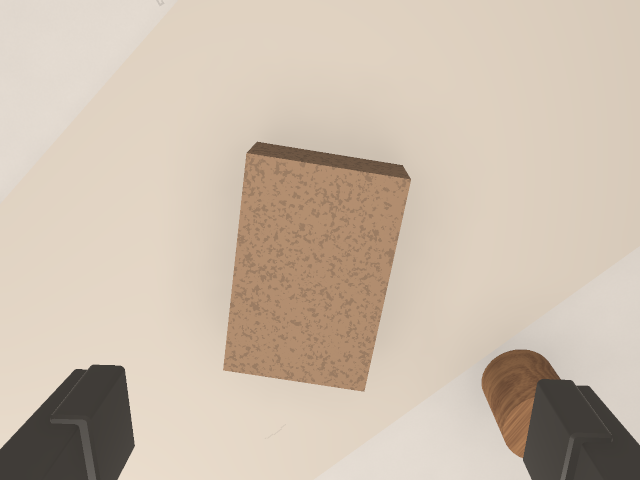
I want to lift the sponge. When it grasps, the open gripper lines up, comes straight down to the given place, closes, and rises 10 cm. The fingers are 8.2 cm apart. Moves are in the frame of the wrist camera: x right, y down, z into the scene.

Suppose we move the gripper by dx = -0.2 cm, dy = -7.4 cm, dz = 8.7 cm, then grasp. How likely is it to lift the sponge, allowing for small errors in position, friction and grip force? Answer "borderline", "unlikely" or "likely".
unlikely

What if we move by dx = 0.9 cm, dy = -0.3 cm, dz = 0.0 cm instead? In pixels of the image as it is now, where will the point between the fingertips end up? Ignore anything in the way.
(371, 399)

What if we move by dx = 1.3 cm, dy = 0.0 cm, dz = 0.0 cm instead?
(390, 414)
